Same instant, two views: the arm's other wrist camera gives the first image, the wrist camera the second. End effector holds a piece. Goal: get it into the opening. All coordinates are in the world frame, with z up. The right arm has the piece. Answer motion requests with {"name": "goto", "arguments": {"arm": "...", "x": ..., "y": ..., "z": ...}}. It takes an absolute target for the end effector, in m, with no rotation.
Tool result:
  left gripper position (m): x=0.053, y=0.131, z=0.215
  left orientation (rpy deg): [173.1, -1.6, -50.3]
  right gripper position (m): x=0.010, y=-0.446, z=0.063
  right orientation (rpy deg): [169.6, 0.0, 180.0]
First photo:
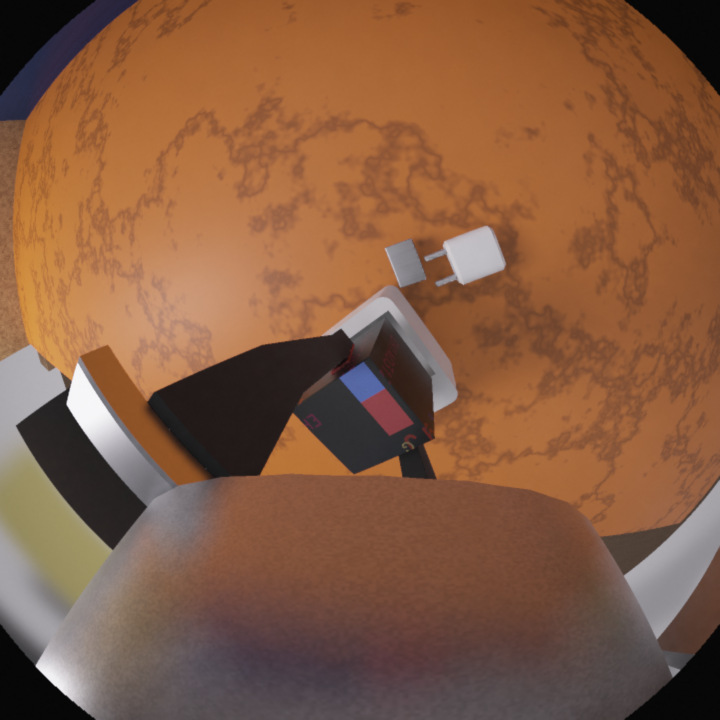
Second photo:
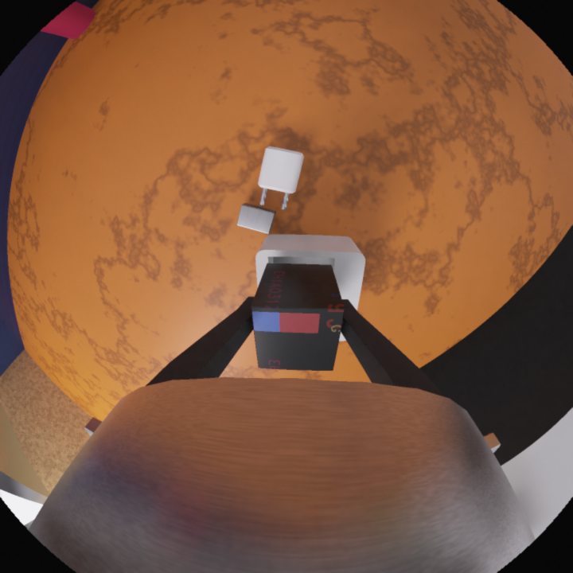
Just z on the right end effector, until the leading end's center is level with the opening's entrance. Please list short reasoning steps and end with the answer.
Now at x=0.010, y=-0.446, z=0.063
Move by x=0.000, y=0.000, z=-0.011
x: 0.010 + 0.000 = 0.010
y: -0.446 + 0.000 = -0.446
z: 0.063 - 0.011 = 0.052
Final answer: {"name": "goto", "arguments": {"arm": "right", "x": 0.010, "y": -0.446, "z": 0.052}}

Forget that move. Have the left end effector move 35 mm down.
{"name": "goto", "arguments": {"arm": "left", "x": 0.053, "y": 0.131, "z": 0.180}}
